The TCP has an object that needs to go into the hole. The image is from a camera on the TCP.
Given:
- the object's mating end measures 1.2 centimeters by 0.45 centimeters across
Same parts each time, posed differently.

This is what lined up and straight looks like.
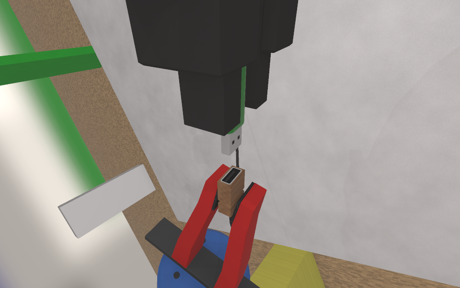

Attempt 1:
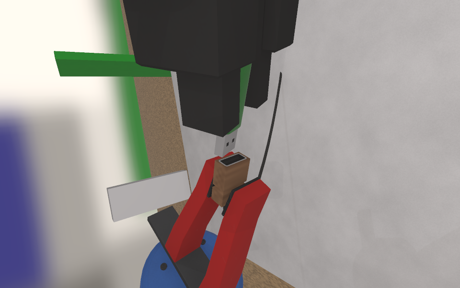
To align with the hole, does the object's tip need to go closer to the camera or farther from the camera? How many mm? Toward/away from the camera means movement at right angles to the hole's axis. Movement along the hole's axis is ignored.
closer, 3.4 mm
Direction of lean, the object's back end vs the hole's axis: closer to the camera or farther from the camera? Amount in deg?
closer, 2°
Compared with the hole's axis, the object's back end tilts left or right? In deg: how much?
right, 2°
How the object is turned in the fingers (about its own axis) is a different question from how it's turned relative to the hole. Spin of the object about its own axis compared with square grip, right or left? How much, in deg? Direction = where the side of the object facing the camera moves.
0°
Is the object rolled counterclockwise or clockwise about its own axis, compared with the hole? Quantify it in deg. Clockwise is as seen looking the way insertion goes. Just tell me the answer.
counterclockwise, 18°
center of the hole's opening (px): [232, 159]

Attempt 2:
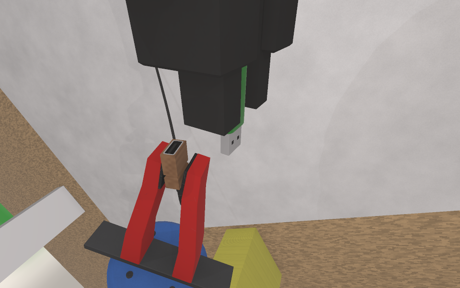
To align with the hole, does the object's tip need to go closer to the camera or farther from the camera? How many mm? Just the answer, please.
farther, 11.2 mm
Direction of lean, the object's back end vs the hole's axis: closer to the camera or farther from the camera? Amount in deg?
0°
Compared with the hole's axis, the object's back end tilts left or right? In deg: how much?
0°
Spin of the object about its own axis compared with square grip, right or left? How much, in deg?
0°
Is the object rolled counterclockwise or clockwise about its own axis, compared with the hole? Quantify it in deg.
clockwise, 19°
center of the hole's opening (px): [173, 147]

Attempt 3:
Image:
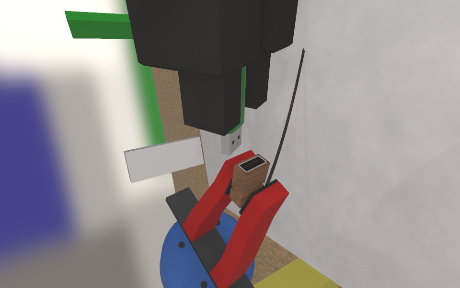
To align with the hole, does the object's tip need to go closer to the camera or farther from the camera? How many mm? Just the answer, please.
closer, 6.7 mm
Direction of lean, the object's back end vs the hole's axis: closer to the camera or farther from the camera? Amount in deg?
farther, 3°
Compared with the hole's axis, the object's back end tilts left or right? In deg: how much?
left, 7°
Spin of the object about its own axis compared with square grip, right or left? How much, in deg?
0°
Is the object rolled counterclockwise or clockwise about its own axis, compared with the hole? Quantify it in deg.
counterclockwise, 21°
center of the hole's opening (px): [252, 163]
